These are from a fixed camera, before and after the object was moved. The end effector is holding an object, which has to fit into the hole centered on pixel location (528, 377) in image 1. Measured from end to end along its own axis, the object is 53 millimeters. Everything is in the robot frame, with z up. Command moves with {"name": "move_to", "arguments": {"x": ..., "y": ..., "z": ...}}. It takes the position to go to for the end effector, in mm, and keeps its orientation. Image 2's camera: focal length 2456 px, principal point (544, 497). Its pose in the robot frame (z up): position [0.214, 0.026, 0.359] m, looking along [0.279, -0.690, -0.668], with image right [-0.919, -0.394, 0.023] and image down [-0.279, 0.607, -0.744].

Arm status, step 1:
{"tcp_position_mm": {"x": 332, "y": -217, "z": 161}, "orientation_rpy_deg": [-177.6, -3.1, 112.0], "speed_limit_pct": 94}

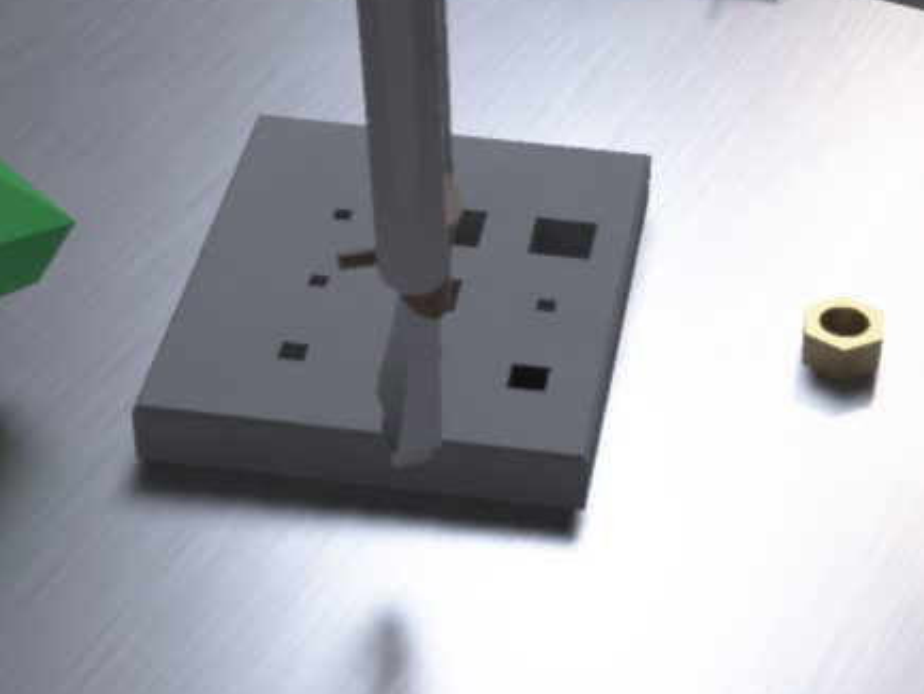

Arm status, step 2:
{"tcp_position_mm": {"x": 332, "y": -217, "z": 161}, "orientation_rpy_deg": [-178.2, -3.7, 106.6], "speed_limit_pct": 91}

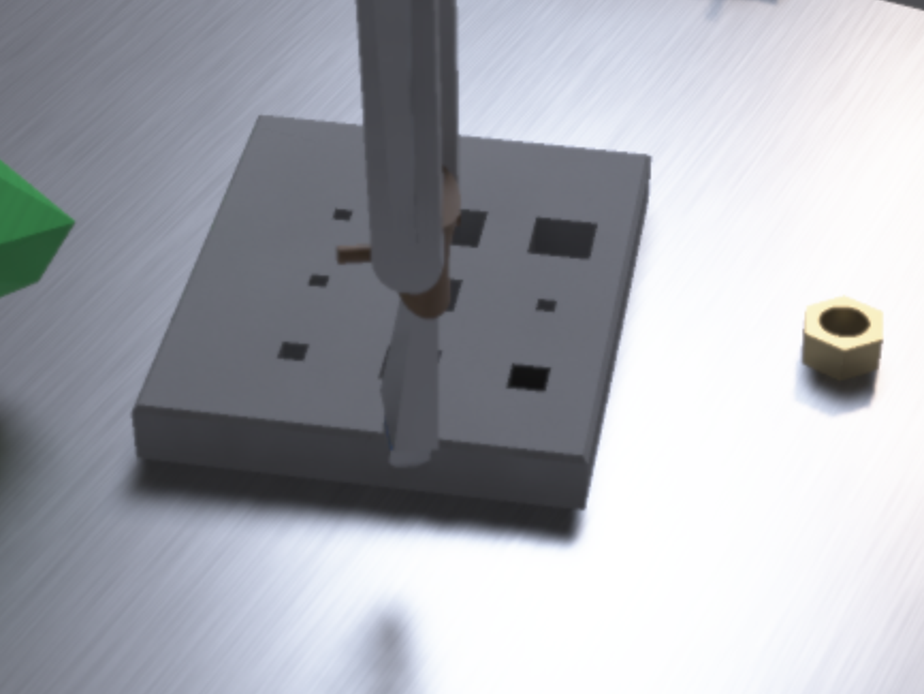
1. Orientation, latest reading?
[-178.2, -3.7, 106.6]
